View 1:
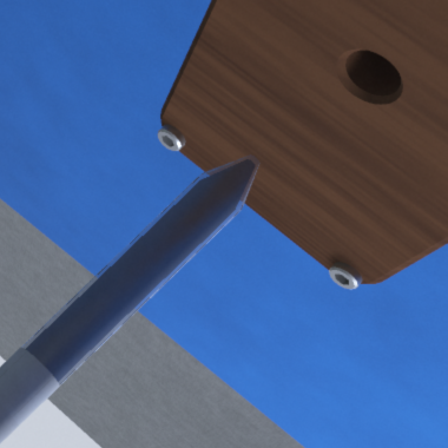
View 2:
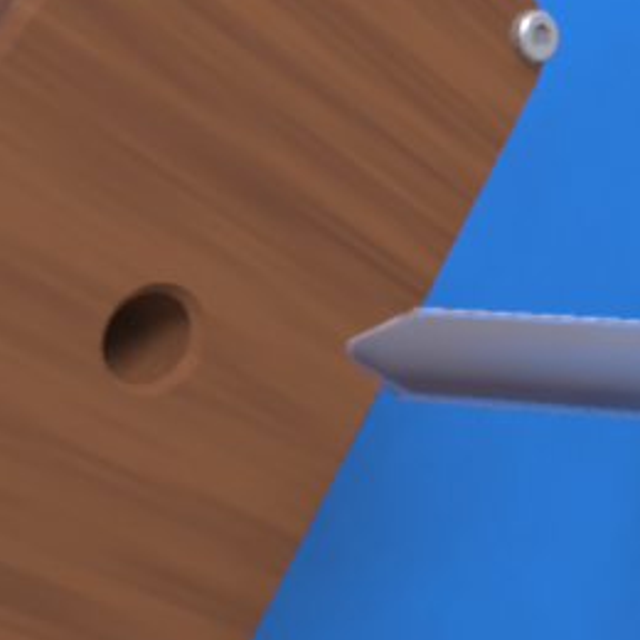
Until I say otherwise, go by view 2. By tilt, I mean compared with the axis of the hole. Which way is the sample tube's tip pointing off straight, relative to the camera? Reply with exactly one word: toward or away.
toward

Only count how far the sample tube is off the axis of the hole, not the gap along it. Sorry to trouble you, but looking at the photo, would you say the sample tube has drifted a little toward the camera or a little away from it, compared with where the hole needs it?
away

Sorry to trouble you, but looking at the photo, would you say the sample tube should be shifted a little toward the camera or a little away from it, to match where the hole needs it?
toward

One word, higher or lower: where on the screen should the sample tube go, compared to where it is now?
lower

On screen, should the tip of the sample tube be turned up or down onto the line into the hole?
up

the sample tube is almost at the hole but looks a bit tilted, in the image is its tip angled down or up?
its tip is angled down.

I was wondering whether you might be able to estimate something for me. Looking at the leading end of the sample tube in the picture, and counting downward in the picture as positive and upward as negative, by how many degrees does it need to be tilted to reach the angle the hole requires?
-2°
